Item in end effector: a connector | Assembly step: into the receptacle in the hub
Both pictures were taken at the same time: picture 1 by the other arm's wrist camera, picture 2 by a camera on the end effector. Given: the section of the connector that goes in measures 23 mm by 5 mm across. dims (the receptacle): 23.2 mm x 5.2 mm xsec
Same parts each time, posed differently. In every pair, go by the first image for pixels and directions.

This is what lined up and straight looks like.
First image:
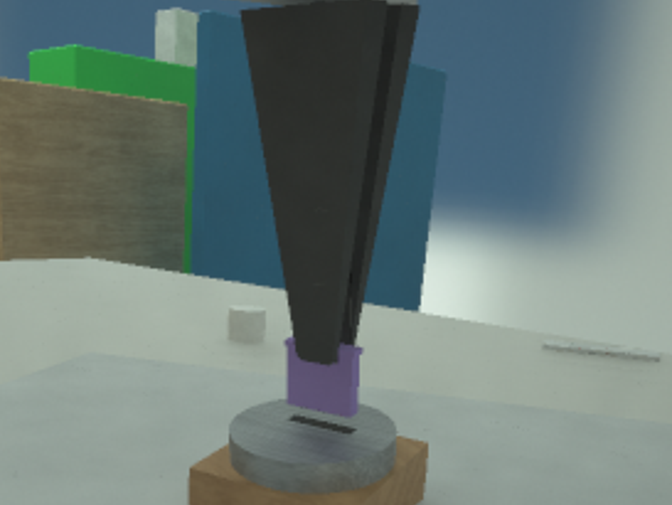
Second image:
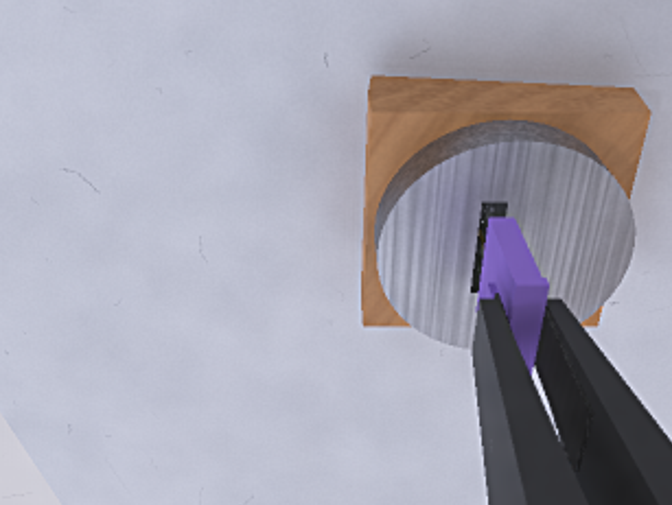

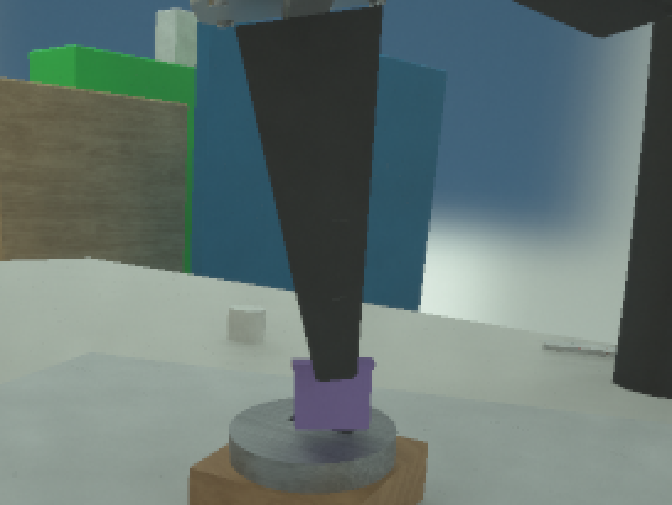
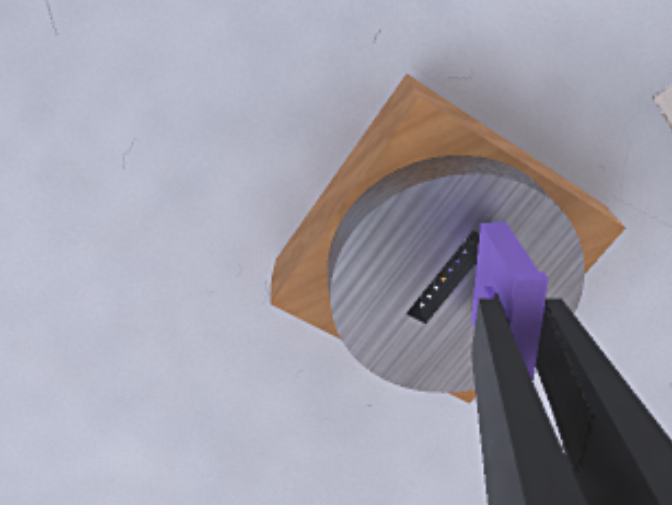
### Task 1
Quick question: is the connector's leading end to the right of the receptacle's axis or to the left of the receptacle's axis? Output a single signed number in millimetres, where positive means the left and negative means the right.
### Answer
-3

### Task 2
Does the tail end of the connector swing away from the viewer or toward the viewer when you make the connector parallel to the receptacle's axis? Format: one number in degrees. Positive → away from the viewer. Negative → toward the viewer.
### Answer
0.0

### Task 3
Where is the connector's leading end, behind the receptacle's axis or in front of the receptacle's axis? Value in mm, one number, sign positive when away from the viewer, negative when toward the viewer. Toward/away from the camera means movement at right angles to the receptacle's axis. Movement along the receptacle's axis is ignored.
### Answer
-7

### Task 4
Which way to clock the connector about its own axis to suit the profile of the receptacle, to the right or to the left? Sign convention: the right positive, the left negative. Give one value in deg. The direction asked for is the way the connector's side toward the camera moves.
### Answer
-33.2
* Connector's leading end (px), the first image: x=331, y=426
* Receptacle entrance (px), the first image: x=321, y=424

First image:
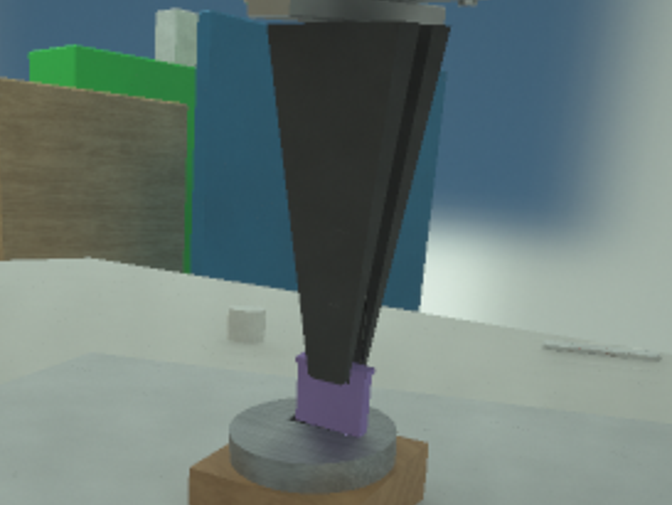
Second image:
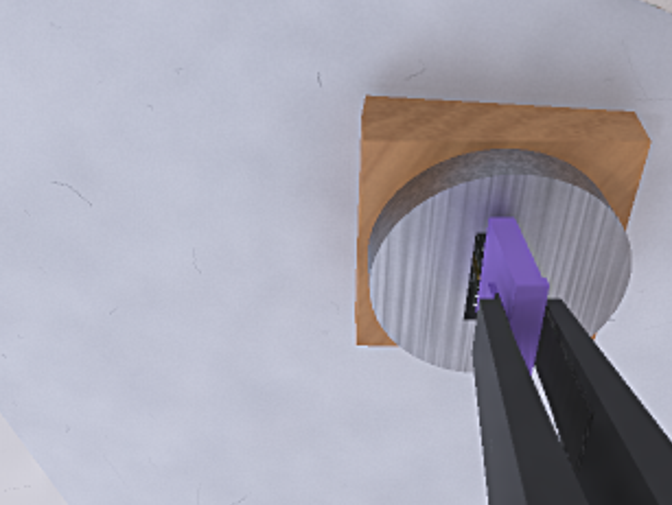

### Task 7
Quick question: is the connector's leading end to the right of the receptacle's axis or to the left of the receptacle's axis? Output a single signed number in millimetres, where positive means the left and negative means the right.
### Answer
-3

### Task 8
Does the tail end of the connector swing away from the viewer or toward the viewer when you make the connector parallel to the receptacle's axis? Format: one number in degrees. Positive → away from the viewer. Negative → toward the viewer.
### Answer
1.8

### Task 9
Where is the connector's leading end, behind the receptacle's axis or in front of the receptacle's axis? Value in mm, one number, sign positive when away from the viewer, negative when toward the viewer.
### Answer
-4

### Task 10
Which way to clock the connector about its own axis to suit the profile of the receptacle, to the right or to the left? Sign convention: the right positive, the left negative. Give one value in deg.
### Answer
0.0
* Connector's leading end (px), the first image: x=330, y=426
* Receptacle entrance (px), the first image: x=321, y=424
